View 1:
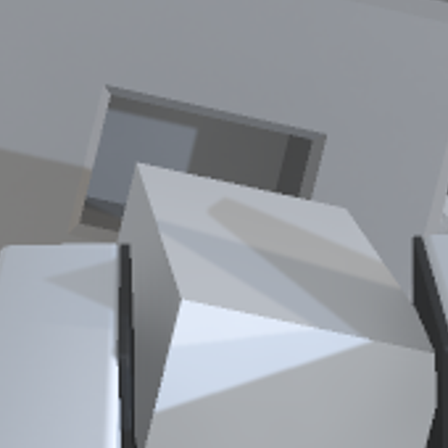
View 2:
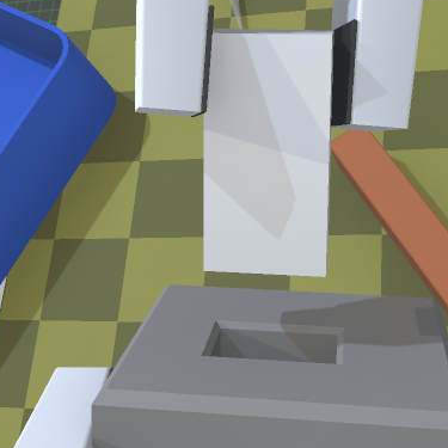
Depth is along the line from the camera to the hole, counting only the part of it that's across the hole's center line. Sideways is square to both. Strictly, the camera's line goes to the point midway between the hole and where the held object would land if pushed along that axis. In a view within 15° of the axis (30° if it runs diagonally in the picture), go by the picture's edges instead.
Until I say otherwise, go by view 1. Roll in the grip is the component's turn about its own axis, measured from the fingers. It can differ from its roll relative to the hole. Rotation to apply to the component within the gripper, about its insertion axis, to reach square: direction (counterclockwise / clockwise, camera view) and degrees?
counterclockwise, 15°
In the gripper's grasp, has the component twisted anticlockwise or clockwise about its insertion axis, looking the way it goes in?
Clockwise
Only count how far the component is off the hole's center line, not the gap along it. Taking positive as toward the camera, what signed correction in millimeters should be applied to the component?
+3 mm
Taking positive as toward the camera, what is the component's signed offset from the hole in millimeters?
-3 mm
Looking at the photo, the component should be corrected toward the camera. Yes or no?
Yes
